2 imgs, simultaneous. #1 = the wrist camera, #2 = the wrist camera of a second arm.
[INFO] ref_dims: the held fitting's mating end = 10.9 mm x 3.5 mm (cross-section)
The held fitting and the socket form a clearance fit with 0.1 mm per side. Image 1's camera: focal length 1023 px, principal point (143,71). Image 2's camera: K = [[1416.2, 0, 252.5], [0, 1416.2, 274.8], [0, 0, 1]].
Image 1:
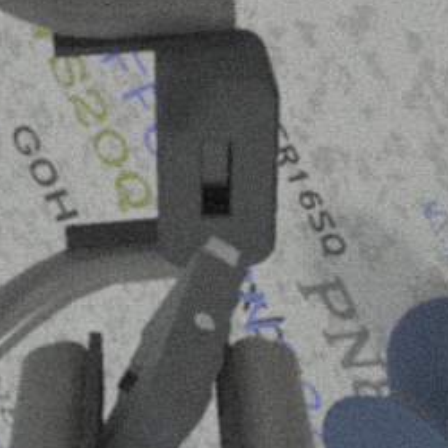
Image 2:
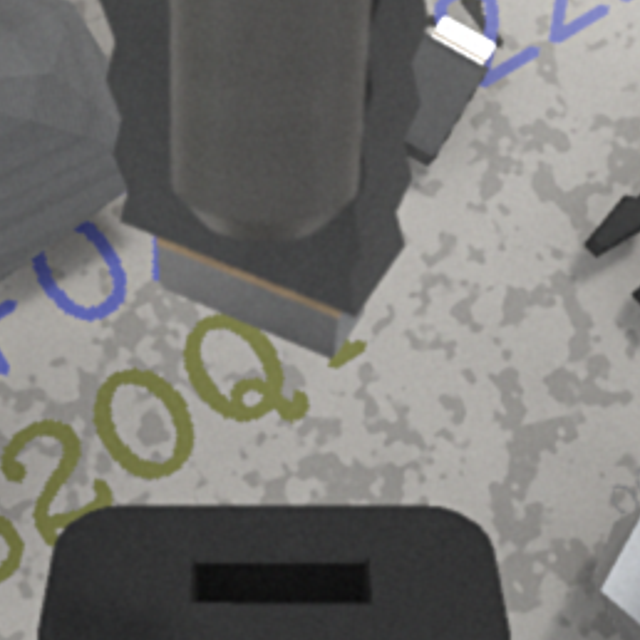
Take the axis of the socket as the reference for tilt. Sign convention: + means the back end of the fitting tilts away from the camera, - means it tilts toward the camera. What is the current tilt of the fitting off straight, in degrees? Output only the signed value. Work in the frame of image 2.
-15
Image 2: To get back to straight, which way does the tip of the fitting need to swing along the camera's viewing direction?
Toward the camera
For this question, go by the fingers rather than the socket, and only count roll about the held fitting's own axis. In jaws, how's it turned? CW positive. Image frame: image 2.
+29°
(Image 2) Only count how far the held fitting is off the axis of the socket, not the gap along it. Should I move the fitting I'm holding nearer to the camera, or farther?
I should move it farther.
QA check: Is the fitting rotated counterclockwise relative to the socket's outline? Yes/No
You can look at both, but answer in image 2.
No
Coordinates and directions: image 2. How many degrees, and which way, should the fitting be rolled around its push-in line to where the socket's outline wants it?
29° counterclockwise.
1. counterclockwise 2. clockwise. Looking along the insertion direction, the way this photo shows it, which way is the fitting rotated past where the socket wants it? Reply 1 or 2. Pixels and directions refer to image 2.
2
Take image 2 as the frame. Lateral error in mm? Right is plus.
-1 mm
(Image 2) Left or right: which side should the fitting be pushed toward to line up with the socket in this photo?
right
